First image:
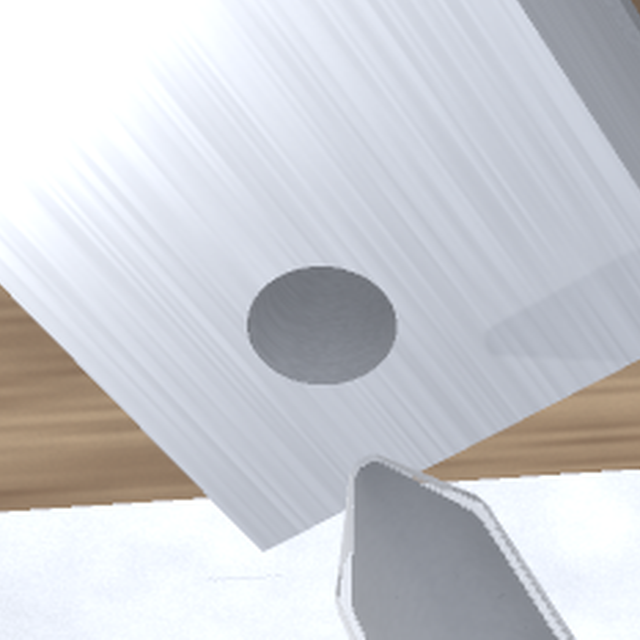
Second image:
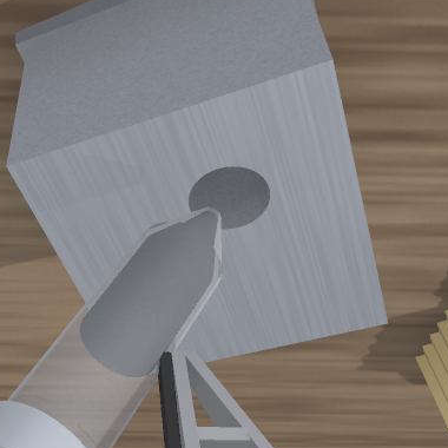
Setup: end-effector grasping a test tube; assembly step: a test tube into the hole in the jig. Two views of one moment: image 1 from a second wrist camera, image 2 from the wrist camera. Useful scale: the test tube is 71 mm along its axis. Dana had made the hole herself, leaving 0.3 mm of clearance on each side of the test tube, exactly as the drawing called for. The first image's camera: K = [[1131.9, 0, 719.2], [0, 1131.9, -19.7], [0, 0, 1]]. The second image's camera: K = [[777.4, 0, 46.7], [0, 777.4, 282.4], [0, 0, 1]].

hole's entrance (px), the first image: (322, 326)
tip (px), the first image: (368, 471)
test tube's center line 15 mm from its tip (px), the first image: (418, 563)
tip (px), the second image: (210, 216)
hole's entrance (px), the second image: (229, 198)
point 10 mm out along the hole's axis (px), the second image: (233, 229)
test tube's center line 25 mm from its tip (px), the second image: (155, 292)
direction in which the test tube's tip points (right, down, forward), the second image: [0.52, -0.59, 0.61]
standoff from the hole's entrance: 15.9 mm
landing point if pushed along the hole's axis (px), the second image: (204, 167)
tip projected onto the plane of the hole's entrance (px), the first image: (387, 374)
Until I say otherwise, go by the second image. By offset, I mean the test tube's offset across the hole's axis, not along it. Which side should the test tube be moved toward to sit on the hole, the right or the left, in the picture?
right
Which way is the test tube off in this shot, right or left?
It's off to the left.
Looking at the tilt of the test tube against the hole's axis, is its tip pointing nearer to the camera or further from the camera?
further
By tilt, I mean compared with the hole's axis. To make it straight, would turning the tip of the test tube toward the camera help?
Yes
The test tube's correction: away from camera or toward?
Away from the camera.
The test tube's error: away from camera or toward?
Toward the camera.
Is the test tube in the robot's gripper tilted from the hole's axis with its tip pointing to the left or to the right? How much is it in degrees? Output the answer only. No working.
26.2° right
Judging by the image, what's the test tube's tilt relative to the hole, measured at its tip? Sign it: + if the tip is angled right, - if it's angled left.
26.2°
